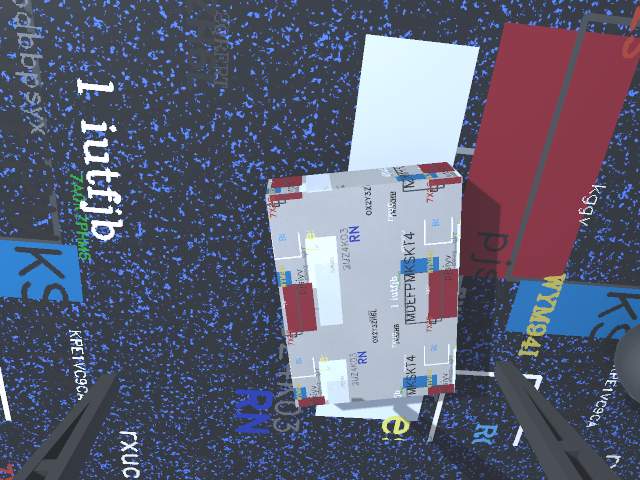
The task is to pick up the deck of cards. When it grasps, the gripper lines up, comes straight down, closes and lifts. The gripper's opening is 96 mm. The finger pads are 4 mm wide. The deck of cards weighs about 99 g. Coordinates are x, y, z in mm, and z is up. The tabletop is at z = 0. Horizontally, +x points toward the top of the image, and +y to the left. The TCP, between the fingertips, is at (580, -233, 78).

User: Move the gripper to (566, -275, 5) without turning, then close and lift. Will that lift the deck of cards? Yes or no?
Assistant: No

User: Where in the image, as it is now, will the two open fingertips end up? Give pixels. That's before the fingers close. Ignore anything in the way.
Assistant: (290, 282) and (523, 276)

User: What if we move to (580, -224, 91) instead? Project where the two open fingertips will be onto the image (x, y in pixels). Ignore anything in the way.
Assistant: (58, 417) and (474, 403)

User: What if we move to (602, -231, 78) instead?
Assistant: (94, 306) and (501, 295)

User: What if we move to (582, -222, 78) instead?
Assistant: (71, 374) and (452, 362)
